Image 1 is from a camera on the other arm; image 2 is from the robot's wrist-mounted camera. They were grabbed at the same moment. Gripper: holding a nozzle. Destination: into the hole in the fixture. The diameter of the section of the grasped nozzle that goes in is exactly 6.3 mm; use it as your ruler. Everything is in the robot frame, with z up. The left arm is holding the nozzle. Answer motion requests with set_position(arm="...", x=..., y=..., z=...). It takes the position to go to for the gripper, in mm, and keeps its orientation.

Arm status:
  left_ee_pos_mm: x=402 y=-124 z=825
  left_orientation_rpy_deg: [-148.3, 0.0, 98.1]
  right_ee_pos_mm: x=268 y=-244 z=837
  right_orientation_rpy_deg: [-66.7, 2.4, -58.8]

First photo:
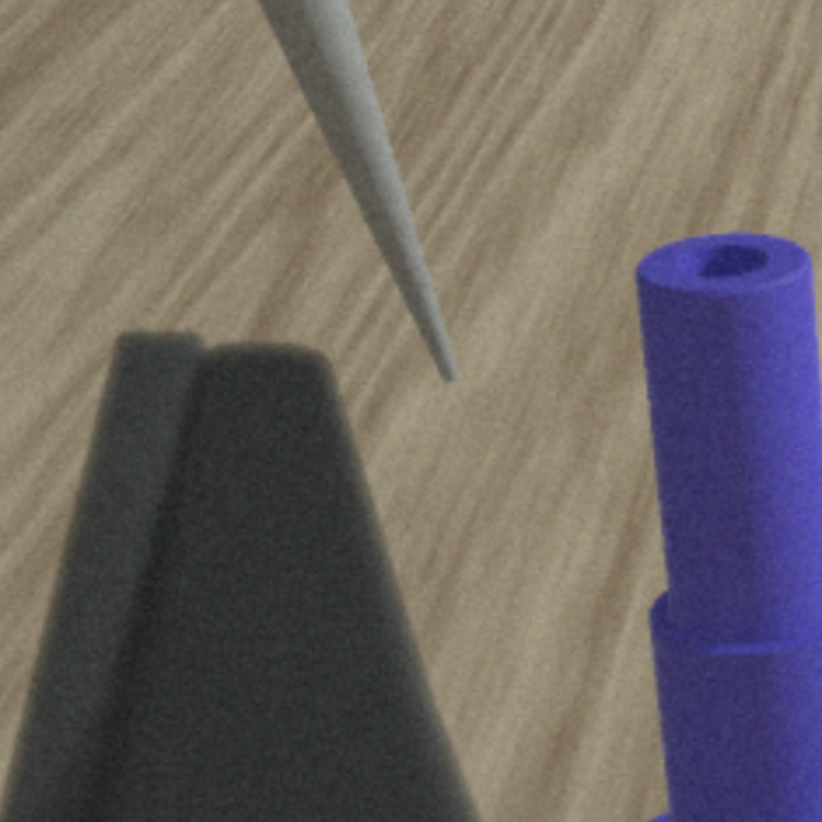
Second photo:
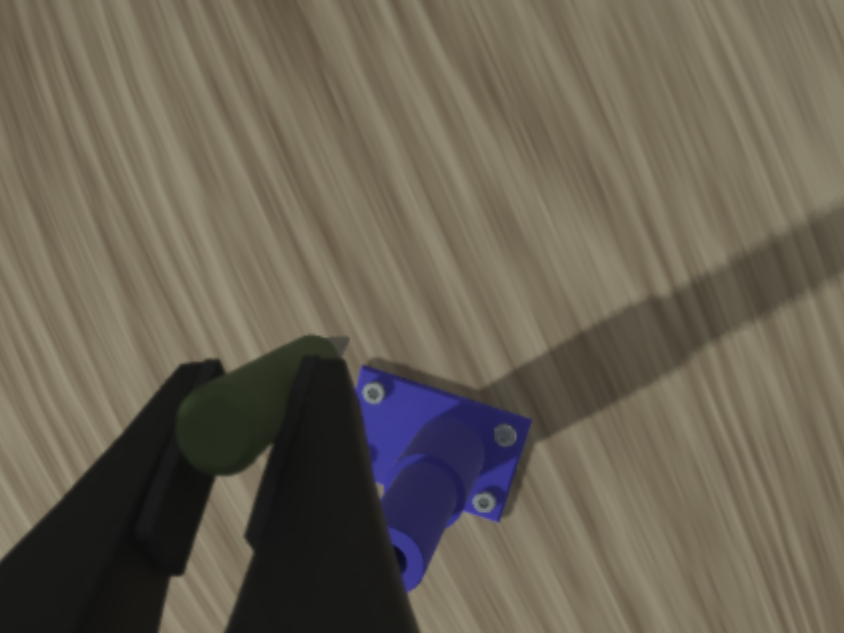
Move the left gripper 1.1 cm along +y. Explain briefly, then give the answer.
Now at x=402 y=-124 z=825
Move by x=0 y=11 z=0
x: 402 + 0 = 402
y: -124 + 11 = -113
z: 825 + 0 = 825
Final answer: set_position(arm="left", x=402, y=-113, z=825)
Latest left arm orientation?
[-148.3, 0.0, 98.1]
